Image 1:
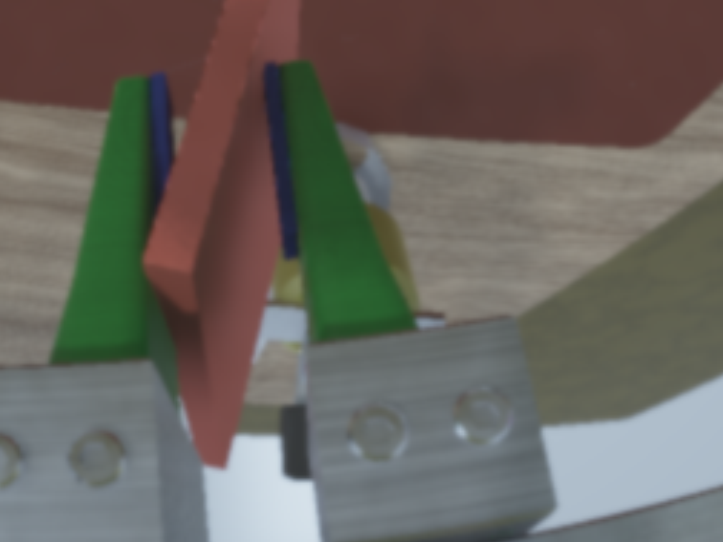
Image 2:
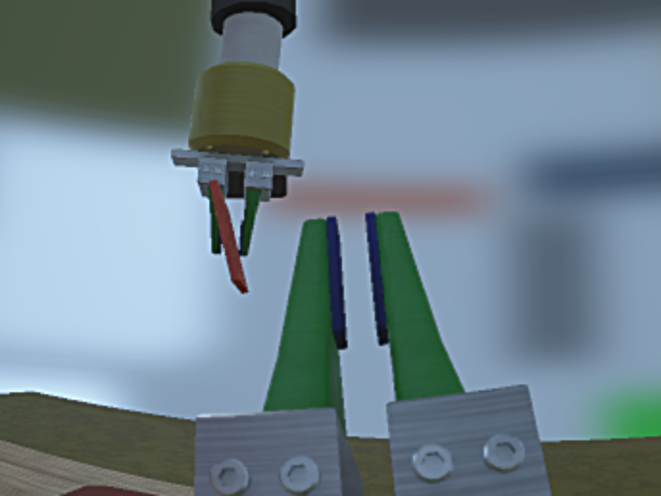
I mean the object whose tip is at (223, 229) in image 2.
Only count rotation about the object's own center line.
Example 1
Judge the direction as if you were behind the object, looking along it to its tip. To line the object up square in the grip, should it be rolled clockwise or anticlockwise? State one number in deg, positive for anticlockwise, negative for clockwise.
17.6

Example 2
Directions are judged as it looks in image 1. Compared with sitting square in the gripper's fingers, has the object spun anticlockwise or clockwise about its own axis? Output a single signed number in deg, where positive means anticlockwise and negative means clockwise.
-17.6

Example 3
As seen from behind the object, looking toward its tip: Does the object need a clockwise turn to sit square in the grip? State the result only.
No
